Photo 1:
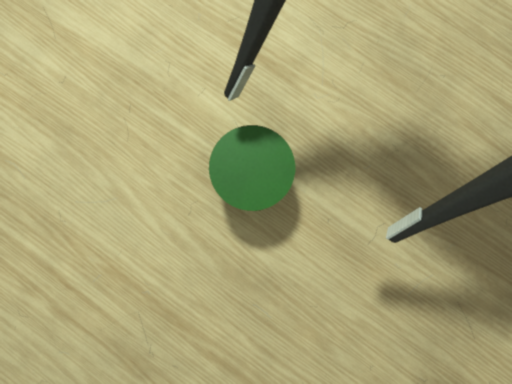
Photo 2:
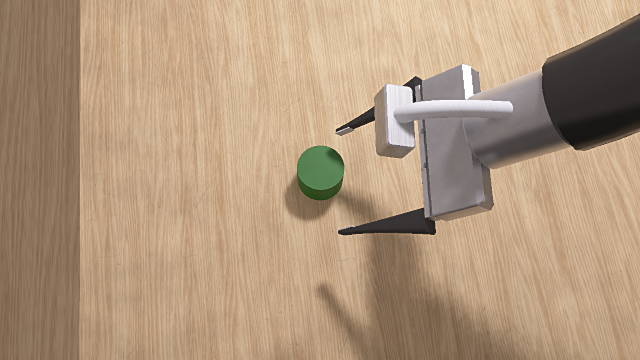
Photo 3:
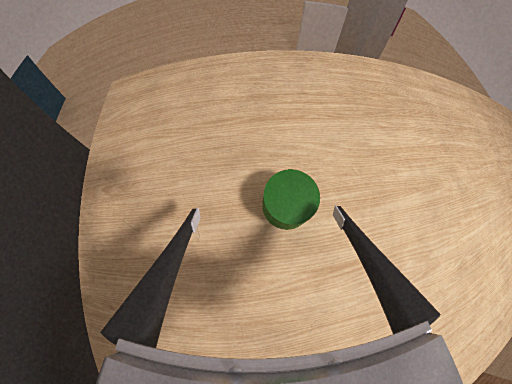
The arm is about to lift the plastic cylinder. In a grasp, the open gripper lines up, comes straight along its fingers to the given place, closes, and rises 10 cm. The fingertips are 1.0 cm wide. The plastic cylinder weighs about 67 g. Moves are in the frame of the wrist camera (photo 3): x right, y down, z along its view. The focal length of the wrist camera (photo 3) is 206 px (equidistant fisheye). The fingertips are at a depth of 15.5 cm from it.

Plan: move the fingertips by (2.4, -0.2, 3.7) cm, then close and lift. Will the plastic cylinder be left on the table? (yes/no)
no

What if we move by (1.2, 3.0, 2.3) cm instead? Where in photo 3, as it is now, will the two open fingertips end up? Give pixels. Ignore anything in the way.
(220, 243) and (334, 239)

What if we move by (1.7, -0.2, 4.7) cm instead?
(229, 206) and (332, 204)

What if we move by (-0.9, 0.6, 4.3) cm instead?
(202, 214) and (308, 212)

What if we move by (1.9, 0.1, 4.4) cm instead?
(230, 208) and (334, 206)

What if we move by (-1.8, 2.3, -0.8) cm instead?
(175, 242) and (313, 241)

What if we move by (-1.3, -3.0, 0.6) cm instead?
(187, 174) and (316, 172)

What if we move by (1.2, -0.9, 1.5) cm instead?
(218, 200) and (340, 198)
